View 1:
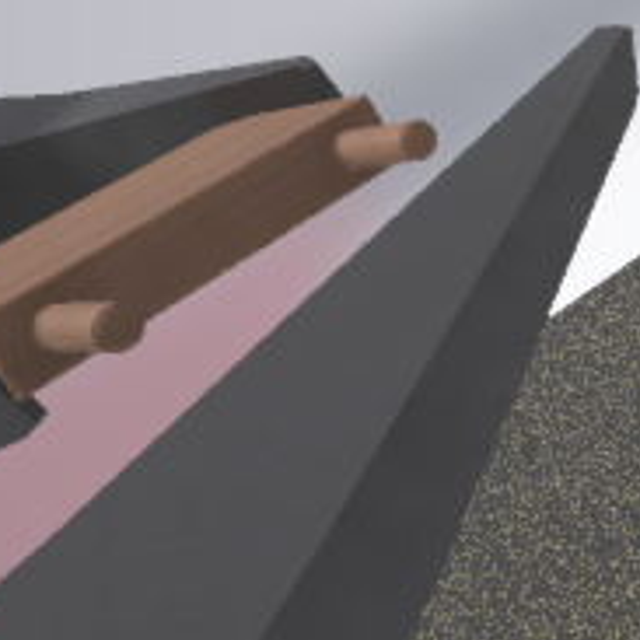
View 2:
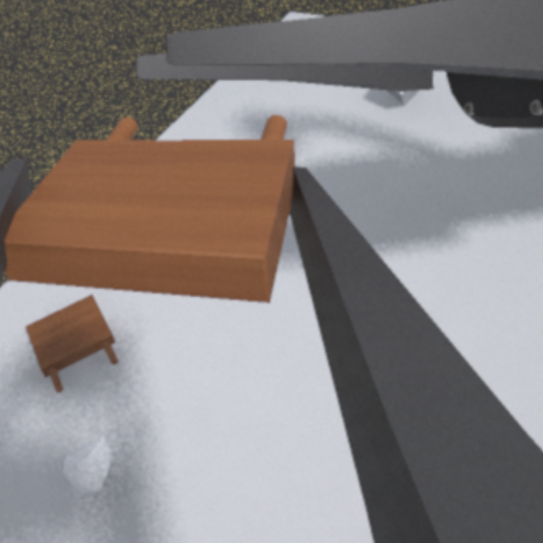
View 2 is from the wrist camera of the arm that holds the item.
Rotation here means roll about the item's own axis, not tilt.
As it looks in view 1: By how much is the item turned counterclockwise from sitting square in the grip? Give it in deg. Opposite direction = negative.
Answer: -10

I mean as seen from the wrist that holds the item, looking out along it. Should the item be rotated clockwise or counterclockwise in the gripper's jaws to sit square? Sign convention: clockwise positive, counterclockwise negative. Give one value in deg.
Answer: 10

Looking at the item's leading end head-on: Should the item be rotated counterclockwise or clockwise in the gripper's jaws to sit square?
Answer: Counterclockwise

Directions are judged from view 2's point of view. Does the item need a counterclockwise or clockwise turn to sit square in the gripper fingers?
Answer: Clockwise
